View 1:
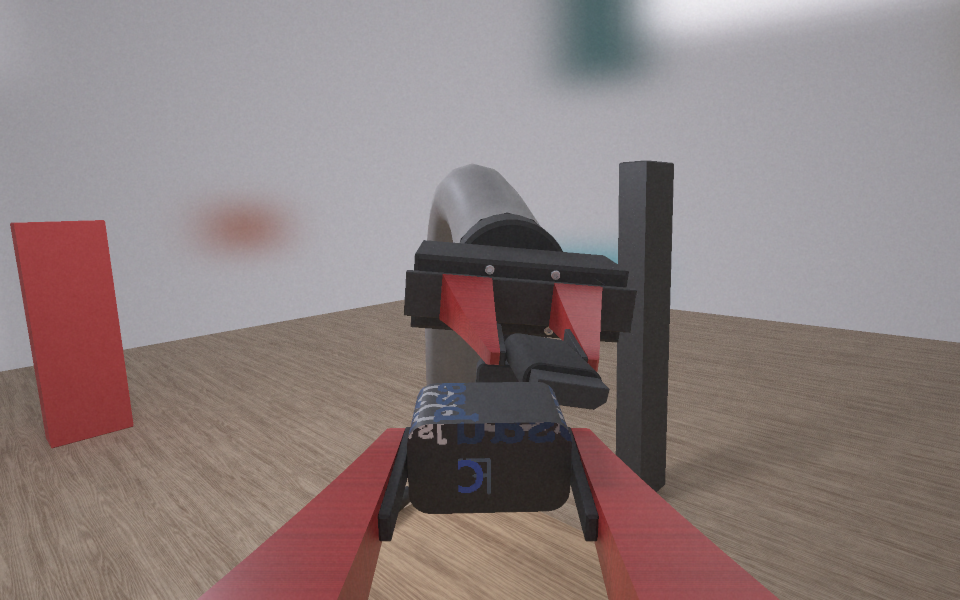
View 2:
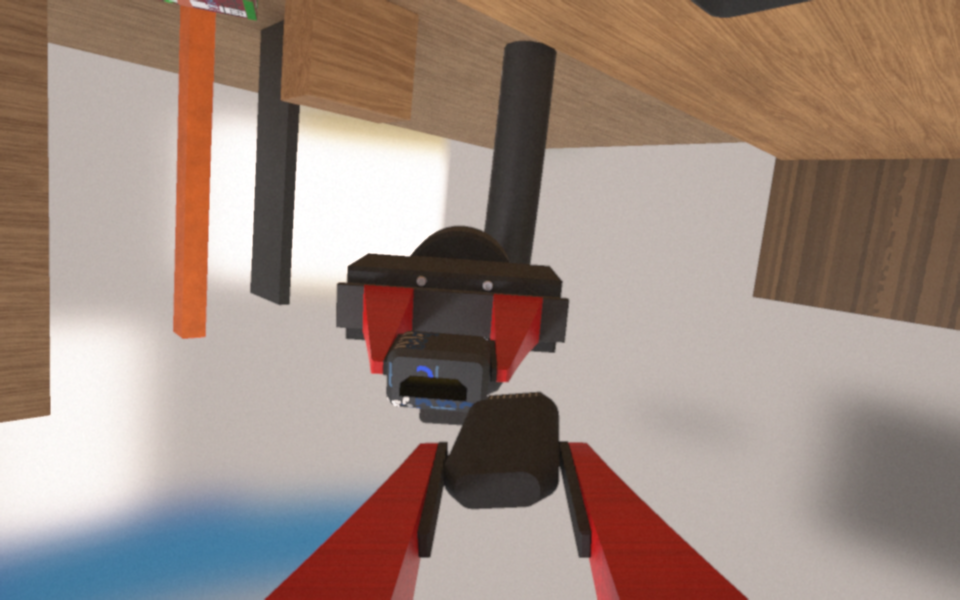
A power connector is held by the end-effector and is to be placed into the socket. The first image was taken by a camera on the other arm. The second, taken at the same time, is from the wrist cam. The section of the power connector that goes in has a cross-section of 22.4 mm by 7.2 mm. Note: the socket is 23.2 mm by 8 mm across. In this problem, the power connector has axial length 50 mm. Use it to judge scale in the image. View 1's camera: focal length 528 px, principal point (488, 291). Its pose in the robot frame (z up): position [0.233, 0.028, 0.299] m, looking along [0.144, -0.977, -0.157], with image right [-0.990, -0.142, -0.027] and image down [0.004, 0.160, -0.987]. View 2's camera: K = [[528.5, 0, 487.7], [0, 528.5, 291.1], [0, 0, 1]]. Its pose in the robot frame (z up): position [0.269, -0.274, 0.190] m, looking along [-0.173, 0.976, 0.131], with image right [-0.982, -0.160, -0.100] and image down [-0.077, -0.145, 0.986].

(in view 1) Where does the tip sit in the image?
(572, 395)
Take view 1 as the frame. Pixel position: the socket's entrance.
(482, 411)
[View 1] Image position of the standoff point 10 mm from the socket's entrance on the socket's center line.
(481, 394)
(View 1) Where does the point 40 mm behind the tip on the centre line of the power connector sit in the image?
(539, 354)
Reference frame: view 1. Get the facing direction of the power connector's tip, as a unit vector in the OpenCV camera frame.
[0.15, 0.19, -0.97]
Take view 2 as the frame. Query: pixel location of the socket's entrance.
(433, 388)
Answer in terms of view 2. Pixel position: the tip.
(515, 404)
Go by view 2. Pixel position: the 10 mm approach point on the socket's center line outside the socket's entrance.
(429, 399)
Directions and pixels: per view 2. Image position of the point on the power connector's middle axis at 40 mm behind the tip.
(501, 468)
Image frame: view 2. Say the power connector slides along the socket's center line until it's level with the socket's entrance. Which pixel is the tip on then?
(514, 381)
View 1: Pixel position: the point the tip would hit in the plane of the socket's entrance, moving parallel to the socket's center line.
(585, 425)
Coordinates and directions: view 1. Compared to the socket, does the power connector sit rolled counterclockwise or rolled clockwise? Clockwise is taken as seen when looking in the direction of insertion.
counterclockwise
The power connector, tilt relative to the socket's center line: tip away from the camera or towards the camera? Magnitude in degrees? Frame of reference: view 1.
0°
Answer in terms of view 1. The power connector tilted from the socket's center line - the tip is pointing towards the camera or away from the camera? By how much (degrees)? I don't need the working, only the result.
0°
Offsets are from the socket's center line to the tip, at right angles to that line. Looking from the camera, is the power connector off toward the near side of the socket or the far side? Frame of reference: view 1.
Far side
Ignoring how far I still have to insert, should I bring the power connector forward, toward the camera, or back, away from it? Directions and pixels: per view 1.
I should bring it forward.
